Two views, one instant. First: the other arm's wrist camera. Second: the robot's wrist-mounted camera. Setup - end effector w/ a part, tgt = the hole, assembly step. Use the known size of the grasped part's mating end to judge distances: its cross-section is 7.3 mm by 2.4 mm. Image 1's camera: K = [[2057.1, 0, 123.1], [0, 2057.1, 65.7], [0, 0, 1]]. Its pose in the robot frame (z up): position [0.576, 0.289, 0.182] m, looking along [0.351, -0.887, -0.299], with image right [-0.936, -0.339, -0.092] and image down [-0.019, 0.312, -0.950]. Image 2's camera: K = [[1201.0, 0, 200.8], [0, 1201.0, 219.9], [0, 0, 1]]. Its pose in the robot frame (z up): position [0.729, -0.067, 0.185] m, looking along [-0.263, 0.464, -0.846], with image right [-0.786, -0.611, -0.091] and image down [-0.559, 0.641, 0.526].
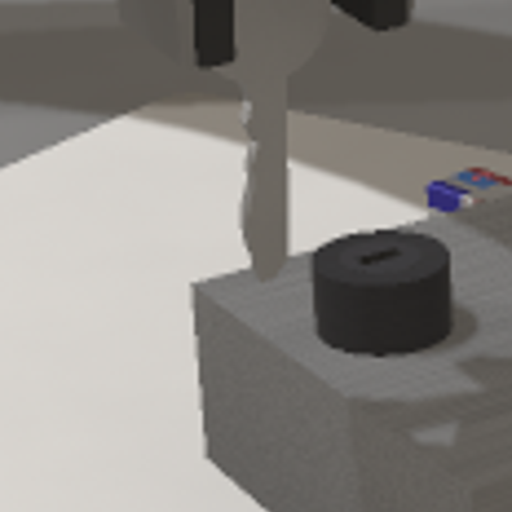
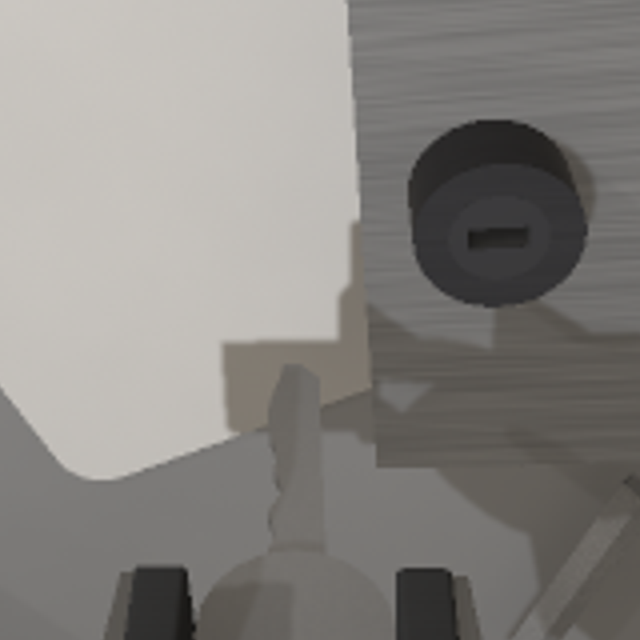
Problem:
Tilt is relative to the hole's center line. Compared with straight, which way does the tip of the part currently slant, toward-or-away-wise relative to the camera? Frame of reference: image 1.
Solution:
Away from the camera
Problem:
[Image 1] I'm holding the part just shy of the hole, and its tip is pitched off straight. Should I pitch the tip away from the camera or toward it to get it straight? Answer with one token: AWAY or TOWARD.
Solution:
TOWARD
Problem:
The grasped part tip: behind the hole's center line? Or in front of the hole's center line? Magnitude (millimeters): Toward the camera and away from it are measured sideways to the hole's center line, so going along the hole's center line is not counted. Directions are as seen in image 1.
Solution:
25.9 mm in front
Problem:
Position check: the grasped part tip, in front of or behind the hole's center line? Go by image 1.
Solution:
In front
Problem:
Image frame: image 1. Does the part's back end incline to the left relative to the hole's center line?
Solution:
No
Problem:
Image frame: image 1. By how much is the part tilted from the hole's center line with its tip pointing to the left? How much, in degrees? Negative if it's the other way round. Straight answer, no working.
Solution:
+3
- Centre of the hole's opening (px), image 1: (379, 256)
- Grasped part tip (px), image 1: (264, 277)
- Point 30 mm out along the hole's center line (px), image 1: (369, 83)
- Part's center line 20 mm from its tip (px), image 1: (262, 155)
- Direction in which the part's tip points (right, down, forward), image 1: [0.04, 0.94, 0.34]
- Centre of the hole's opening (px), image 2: (499, 238)
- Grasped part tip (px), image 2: (292, 370)
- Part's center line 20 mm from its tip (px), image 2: (293, 480)
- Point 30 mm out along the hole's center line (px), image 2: (531, 382)
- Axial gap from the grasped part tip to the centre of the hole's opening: 8.8 mm
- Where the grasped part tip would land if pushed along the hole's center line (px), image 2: (293, 331)
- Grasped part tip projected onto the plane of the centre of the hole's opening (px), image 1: (268, 330)
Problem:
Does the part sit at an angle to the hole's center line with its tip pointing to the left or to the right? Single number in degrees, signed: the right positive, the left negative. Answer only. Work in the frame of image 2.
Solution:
-2
